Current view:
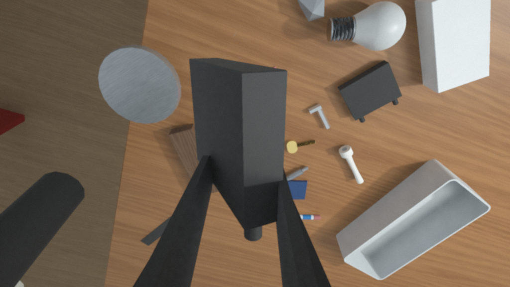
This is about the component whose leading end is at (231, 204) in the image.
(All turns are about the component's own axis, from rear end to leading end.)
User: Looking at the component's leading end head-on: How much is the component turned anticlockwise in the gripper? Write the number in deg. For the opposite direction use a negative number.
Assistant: -25
